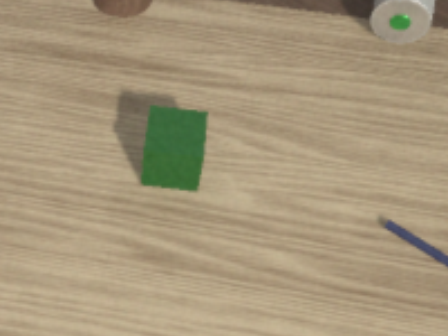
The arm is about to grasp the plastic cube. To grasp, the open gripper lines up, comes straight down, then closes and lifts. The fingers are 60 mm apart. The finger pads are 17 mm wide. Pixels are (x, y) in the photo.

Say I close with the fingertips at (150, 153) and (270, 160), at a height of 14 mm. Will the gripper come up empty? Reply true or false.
true
